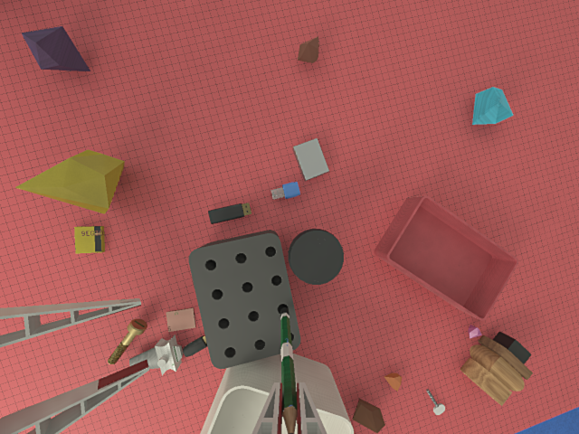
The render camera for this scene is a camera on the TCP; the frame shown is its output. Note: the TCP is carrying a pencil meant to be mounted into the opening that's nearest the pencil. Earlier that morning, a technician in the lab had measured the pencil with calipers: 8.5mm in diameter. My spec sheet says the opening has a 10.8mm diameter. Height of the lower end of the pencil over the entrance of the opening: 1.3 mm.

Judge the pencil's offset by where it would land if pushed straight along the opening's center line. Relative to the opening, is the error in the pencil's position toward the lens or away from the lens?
Away from the lens
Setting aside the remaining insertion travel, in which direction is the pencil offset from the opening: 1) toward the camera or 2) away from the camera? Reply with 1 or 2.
2
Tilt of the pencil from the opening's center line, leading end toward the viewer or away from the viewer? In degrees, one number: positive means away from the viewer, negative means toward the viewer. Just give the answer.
1
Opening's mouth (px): (282, 309)
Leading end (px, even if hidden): (284, 311)
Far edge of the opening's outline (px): (283, 314)
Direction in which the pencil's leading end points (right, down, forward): [-0.05, 0.00, 1.00]
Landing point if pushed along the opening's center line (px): (284, 310)
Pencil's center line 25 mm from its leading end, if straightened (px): (286, 323)
